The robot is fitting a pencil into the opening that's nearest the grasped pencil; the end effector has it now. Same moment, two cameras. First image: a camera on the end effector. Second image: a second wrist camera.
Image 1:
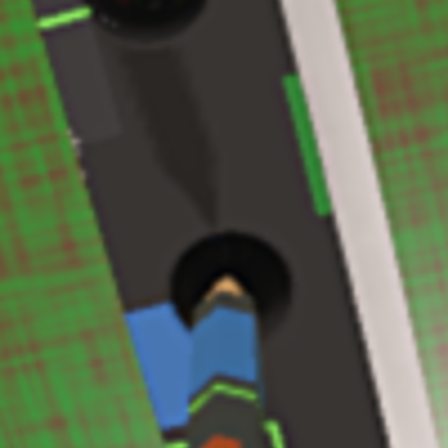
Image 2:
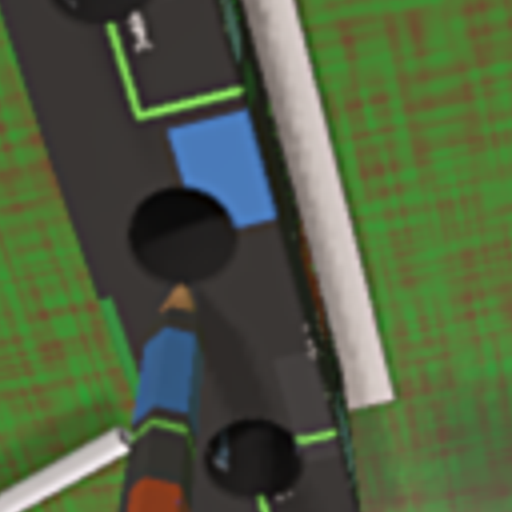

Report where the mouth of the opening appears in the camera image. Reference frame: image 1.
x=230, y=292

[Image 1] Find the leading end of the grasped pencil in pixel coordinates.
x=227, y=280

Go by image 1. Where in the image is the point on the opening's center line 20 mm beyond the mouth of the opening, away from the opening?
x=231, y=352

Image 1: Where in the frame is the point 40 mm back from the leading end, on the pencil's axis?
x=226, y=423

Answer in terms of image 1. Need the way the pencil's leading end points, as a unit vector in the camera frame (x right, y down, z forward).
[0.00, -0.31, 0.95]

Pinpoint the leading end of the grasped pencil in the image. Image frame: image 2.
x=183, y=282

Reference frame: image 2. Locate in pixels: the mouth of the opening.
x=181, y=237

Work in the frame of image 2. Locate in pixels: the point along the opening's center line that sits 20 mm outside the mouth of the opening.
x=172, y=303

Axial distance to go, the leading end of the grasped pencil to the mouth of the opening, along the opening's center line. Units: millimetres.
6.7 mm

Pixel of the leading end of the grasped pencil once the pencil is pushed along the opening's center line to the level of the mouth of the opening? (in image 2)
x=185, y=261

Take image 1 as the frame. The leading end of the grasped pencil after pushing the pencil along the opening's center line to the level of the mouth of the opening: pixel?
x=227, y=262

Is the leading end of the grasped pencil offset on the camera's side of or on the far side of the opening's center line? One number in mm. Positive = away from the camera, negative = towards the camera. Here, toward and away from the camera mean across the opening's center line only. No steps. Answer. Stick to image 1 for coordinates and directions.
-3.8

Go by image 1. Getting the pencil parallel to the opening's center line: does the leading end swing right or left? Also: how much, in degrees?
0 deg
